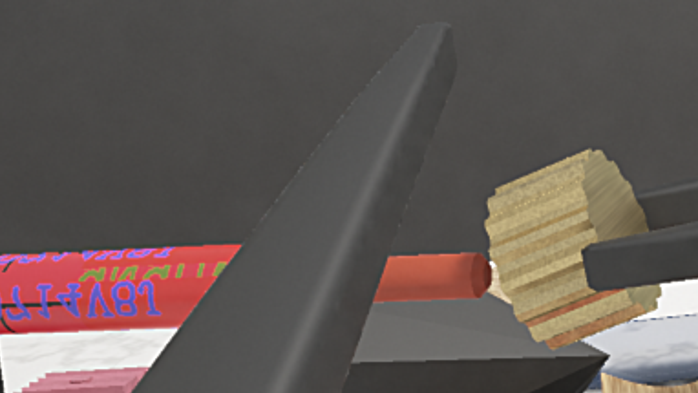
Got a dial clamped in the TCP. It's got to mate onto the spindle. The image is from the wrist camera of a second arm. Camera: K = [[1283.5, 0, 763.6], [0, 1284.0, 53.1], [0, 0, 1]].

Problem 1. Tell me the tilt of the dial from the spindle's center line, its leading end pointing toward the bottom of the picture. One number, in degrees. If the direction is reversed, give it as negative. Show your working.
Leading end at [530, 266]
10 mm back along its center line: [583, 245]
If it were straight, that would be at [588, 264]
The difference has a component of 19.1 px toward the top of the picture
At about 6.01 px/mm, that's 19.1 / 6.01 = 3.2 mm
Its rear end leans asin(3.2 / 10) = 19° that way, so its leading end points toward the bottom of the picture
=> 19
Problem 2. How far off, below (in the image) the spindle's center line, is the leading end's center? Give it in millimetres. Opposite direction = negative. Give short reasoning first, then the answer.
Leading end at [530, 266], spindle at [487, 275]
Gap along the axis ≈ 7.6 mm
Pushed straight on, it lands at [488, 268]
Its miss has a component of 6.5 px toward the top of the picture
Scale that way ≈ 5.96 px/mm
Offset = 6.5 / 5.96 = 1.1 mm
=> -1.1
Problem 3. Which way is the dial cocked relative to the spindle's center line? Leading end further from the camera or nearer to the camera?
Further
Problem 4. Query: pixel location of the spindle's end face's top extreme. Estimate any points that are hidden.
[487, 261]
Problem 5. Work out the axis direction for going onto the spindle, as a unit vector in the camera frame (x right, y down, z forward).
[-0.99, 0.06, 0.14]
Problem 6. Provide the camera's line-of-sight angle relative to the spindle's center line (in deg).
70°
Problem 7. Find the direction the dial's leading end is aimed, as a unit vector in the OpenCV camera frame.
[-0.91, 0.39, 0.16]
